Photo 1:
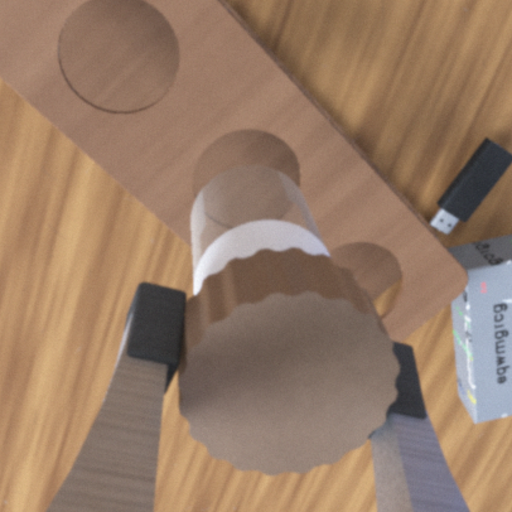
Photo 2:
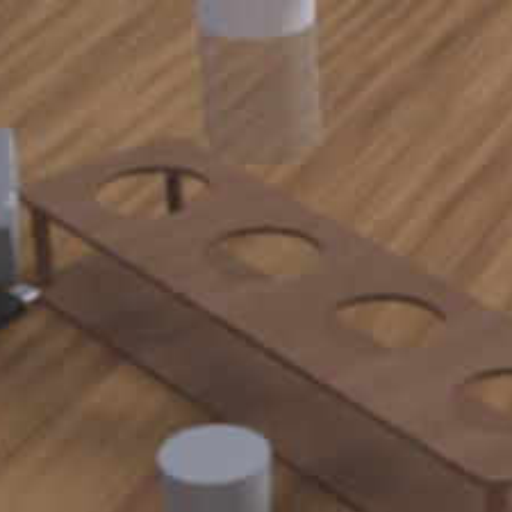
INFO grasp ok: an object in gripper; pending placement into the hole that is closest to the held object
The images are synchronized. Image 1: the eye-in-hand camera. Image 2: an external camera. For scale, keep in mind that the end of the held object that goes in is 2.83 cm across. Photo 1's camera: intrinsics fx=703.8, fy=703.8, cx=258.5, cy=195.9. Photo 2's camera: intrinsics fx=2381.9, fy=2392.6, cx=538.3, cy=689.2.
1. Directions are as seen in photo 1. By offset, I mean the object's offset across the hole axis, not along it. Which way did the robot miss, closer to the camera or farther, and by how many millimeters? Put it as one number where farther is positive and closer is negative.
-3.8 mm

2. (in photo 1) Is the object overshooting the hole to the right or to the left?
left

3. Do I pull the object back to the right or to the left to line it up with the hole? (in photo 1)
right
